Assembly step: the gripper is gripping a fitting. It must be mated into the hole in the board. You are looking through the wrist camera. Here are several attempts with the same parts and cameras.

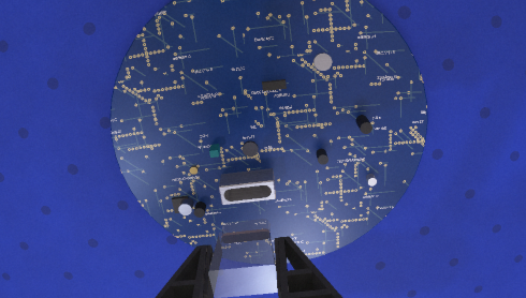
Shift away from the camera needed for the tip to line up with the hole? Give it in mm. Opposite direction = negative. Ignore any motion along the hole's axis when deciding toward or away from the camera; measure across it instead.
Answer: 0.0

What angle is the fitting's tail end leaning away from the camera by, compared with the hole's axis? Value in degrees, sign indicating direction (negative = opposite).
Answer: 0

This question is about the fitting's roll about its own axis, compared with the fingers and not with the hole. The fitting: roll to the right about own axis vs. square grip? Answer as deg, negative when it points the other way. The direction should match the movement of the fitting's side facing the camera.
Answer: 0

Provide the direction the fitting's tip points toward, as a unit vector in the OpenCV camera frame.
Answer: [0.00, -0.58, 0.82]

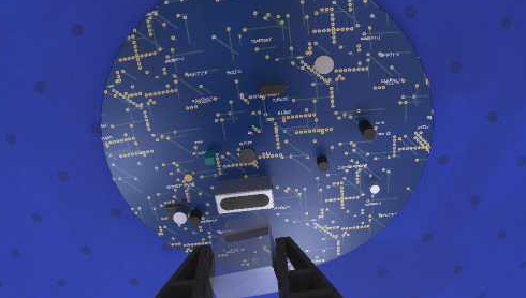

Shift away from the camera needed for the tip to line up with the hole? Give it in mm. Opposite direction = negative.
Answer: 1.2

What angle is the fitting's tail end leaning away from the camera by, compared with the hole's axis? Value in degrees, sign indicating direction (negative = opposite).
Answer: 4

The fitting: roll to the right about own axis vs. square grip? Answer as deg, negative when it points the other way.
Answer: -9

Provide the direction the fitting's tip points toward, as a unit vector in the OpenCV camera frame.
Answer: [0.02, -0.65, 0.76]

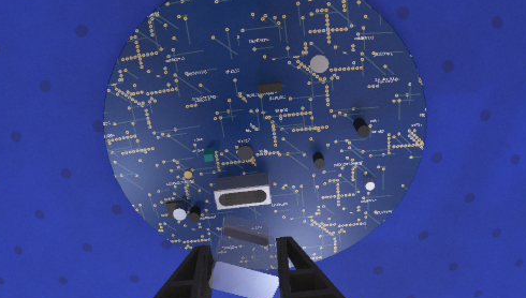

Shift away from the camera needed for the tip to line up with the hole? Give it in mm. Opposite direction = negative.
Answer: 0.4

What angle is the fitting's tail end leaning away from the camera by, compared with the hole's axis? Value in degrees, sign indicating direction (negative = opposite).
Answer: 1

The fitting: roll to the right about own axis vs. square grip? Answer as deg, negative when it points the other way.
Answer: 26

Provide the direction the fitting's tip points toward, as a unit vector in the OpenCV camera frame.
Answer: [0.00, -0.59, 0.80]

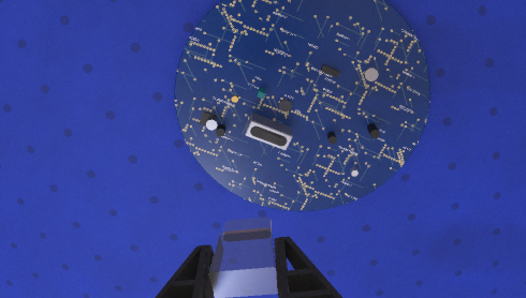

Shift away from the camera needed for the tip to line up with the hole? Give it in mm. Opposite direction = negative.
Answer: -1.2

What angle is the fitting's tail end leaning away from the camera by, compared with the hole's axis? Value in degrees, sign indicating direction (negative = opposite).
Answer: 0

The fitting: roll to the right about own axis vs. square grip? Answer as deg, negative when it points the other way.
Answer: 0

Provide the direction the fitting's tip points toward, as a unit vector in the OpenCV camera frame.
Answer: [0.02, -0.61, 0.79]

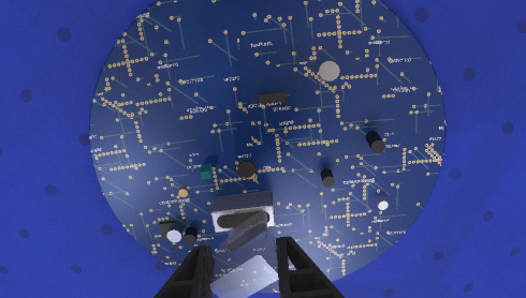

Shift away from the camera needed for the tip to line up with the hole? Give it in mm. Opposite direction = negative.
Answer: -1.6

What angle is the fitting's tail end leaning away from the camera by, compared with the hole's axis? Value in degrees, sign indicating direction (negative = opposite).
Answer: 0

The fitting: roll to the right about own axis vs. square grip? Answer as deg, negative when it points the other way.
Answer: -31

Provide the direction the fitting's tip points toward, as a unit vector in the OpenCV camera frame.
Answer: [0.02, -0.58, 0.82]

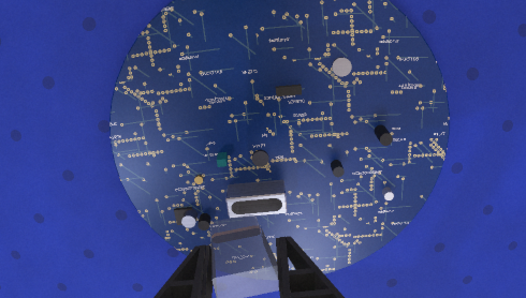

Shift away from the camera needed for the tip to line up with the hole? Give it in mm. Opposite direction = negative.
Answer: -1.1

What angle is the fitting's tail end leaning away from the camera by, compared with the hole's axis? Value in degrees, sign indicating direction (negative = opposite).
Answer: 5

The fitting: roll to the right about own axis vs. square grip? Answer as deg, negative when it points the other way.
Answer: 1

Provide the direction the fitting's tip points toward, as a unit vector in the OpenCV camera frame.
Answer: [-0.18, -0.64, 0.75]

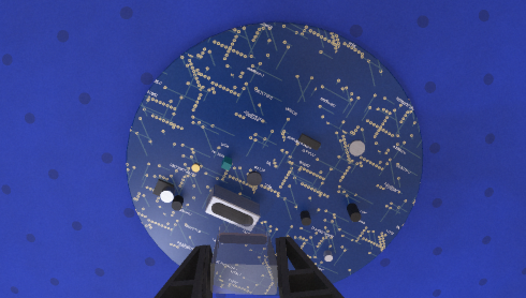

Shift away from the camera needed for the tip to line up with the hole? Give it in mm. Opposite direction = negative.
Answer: 9.1

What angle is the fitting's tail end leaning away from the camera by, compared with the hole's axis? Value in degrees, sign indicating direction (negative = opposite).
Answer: -2

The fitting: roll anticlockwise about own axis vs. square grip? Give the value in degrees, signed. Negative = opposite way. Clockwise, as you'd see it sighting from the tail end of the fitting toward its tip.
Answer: -11

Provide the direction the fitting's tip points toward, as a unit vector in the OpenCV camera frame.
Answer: [-0.04, -0.52, 0.86]
